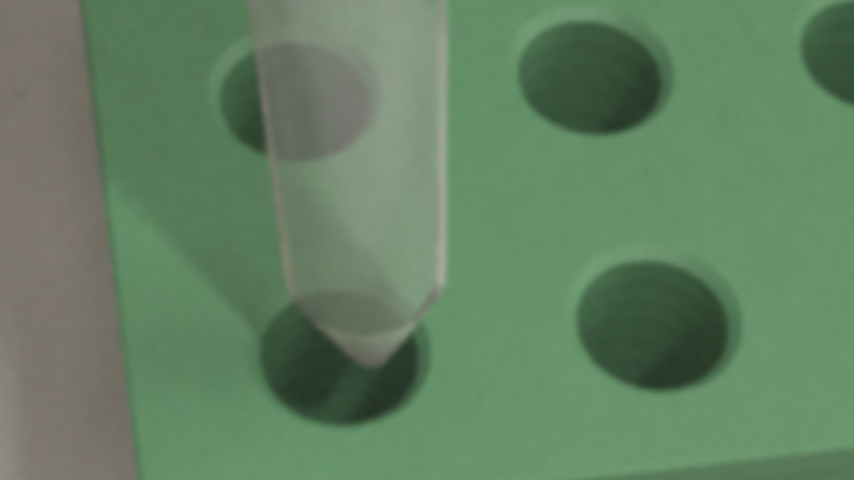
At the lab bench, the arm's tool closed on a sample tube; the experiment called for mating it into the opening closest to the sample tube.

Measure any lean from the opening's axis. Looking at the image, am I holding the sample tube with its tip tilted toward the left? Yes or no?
No

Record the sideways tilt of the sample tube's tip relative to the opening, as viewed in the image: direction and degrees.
Right, 3°
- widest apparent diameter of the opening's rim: 161 px
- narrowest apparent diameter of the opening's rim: 134 px
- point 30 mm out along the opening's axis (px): (342, 155)
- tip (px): (370, 351)
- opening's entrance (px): (339, 349)

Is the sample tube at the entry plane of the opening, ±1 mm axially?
yes
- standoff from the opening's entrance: 0.3 mm
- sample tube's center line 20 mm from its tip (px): (362, 228)

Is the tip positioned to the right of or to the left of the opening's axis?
right

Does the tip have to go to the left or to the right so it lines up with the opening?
left
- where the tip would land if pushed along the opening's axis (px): (370, 352)
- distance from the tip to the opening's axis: 3.2 mm
